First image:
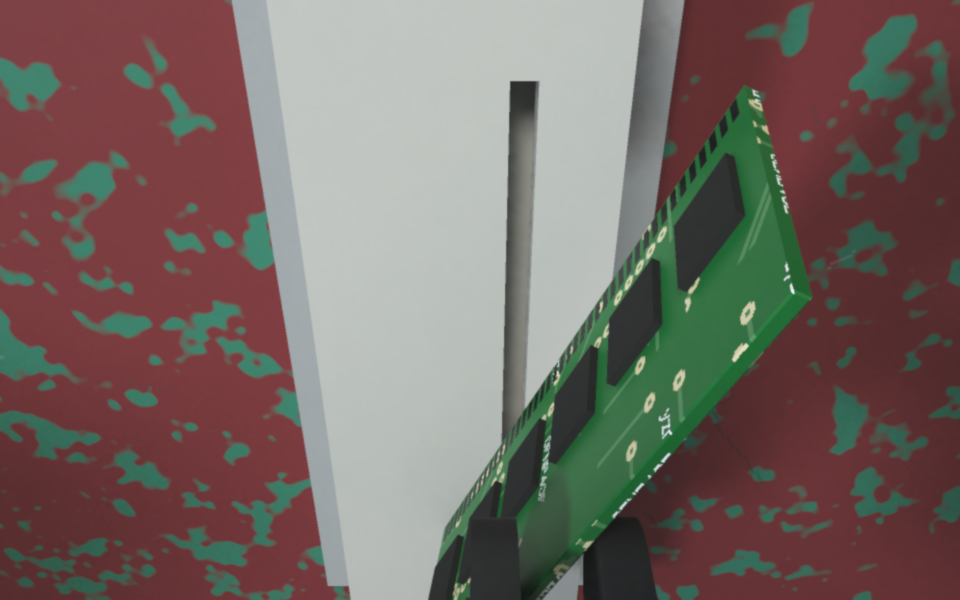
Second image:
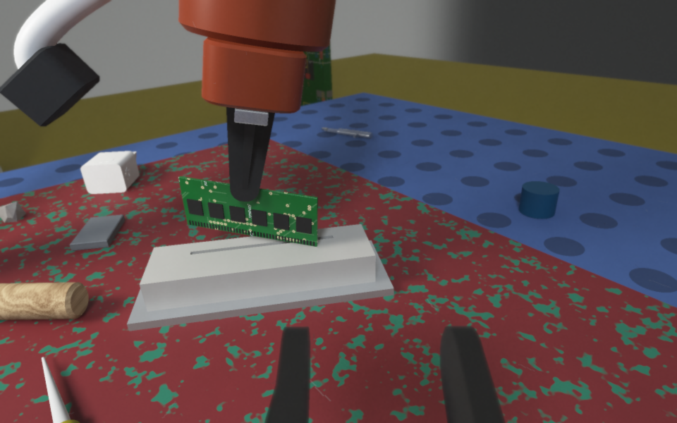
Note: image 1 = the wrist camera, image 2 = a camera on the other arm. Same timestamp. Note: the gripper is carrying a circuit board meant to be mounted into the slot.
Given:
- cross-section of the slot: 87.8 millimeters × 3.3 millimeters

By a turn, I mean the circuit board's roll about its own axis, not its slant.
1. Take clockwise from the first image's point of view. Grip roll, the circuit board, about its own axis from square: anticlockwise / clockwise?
clockwise
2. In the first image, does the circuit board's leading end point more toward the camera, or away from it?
away
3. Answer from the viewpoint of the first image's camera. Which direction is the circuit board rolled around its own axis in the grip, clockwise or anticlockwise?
clockwise
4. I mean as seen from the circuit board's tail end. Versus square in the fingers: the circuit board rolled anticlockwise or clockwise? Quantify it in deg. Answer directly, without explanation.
23° clockwise
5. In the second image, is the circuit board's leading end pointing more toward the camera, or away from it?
away
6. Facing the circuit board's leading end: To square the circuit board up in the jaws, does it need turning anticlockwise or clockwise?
clockwise
